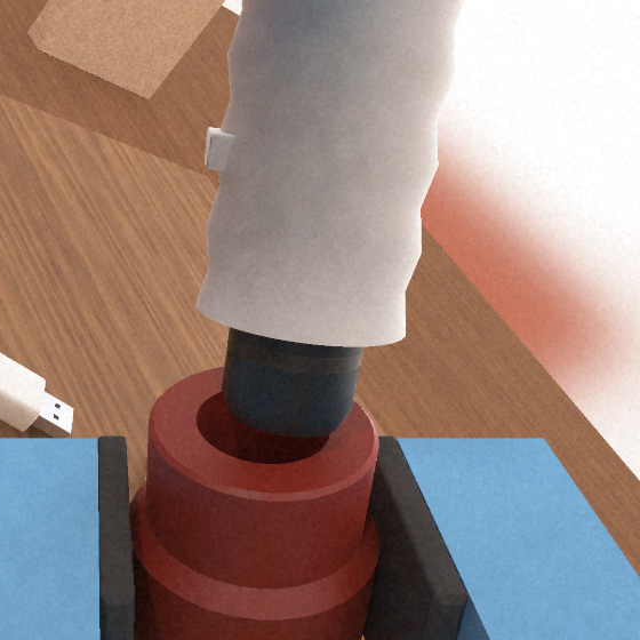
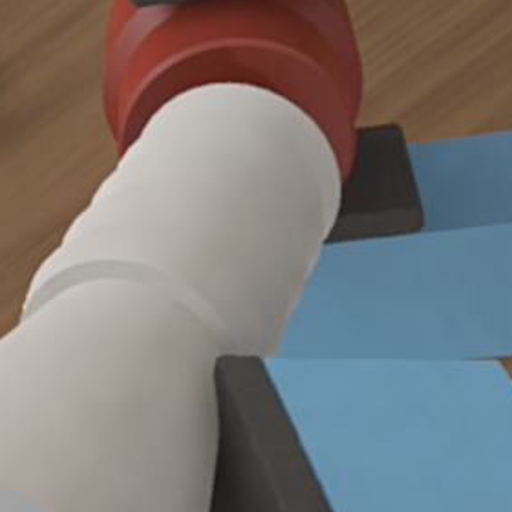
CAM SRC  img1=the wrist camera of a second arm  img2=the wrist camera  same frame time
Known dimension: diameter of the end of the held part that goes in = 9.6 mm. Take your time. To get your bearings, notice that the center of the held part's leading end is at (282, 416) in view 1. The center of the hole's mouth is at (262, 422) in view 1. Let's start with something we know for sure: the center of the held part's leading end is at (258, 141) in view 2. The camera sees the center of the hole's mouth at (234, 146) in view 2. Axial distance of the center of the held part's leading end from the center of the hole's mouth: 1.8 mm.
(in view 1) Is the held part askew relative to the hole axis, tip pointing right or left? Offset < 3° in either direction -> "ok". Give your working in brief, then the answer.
Tip at (282, 416)
20 mm back along its center line: (326, 145)
If it were straight, that would be at (314, 160)
The difference has a component of 11.0 px right
At about 15.43 px/mm, that's 11.0 / 15.43 = 0.7 mm
Its tail end leans asin(0.7 / 20) = 2° that way, so its tip points left
So: ok
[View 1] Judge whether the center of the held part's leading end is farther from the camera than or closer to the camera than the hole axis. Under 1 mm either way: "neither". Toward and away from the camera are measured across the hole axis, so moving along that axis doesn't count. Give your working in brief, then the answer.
View 1: tip at (282, 416), hole at (262, 422)
View 2: tip at (258, 141), hole at (234, 146)
Let g be the gap along the axis, d the offset away from view 1's camera, and s the offset to the right in view 1
s ≈ 1.5 mm
In view 1 it looks 0.6 mm out along the axis: 0.82 g + 0.57 d - 0.01 s = 0.6
In view 2 it looks 1.7 mm across the axis (right is positive): -0.99 d + 0.16 s = 1.7
Solving: g = 1.8 mm, d = -1.5 mm
So: closer
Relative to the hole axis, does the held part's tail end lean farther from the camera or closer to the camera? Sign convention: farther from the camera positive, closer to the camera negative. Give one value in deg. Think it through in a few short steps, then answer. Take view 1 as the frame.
If it were straight, the held part would be seen about 55° from end-on
It's seen about 71° from end-on
Its tail end leans 71 - 55 = 16° farther from the camera, so its tip points closer to the camera
So: 16
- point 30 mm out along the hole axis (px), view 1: (306, 23)
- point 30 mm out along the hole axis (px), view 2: (252, 368)
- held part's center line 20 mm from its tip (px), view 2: (189, 258)
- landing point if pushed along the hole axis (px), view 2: (257, 130)
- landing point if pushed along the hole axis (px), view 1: (280, 436)
